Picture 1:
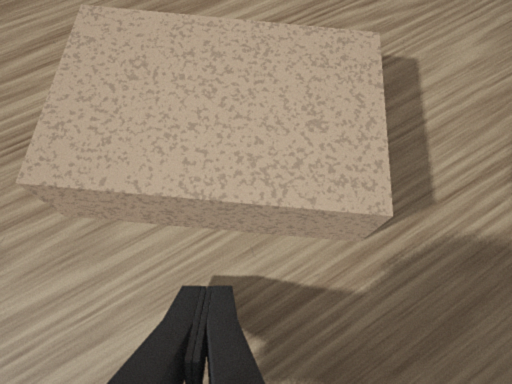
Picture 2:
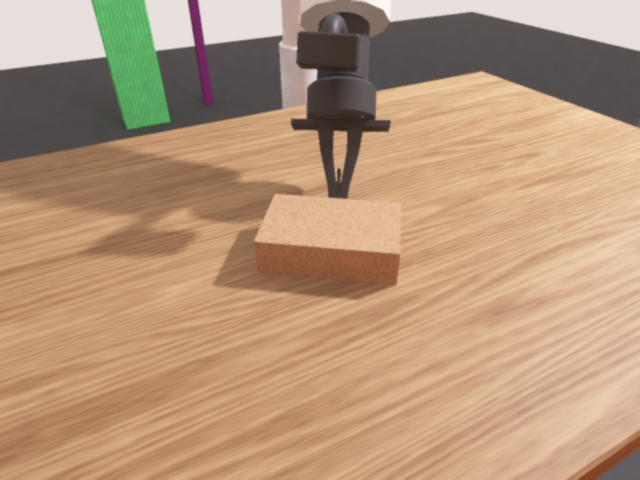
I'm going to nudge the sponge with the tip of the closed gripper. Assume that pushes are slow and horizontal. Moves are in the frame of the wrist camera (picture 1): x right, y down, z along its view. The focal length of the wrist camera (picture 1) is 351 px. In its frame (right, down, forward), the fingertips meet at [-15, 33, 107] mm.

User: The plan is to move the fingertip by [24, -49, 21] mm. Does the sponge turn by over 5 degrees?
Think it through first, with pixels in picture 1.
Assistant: The push goes from [207, 301] to [280, 149].
In picture 1, it goes mostly up.
The center of mass is at [221, 124]. Projected to the push's height, it's at [222, 137].
The push's line passes right of the center of mass.
Pushing up, right of the center of mass, turns it counterclockwise.
Answer: Yes.

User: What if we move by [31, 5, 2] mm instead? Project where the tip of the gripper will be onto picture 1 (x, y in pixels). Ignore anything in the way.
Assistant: [306, 316]

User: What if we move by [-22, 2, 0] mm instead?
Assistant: [136, 309]

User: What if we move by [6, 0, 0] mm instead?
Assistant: [226, 301]
